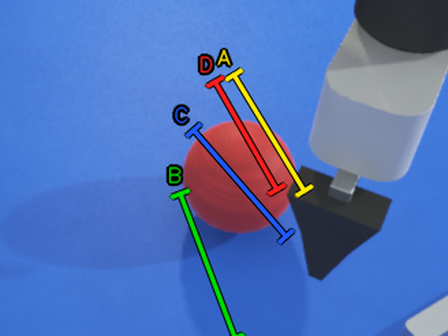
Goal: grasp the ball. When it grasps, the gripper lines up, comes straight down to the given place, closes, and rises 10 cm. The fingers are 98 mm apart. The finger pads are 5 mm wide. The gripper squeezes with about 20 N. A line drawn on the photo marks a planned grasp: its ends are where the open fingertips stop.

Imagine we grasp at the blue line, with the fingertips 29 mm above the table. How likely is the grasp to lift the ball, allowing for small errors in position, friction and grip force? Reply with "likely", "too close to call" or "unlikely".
likely
